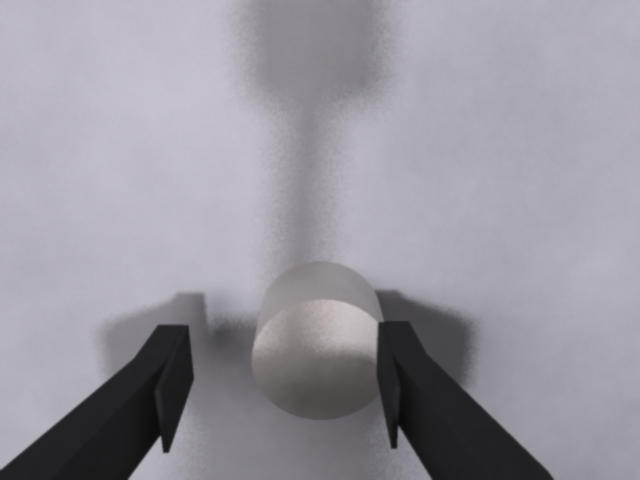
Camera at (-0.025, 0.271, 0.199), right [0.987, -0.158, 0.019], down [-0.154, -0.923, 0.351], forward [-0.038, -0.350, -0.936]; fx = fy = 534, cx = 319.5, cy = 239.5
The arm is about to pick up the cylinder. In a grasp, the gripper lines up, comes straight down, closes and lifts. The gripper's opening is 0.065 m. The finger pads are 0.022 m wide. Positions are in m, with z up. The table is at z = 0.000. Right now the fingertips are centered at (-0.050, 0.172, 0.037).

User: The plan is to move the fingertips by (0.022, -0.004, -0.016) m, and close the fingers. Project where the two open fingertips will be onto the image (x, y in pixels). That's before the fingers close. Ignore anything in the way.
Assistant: (258, 329) and (429, 326)

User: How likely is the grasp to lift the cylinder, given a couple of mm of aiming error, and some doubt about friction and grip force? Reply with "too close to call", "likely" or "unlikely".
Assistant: too close to call
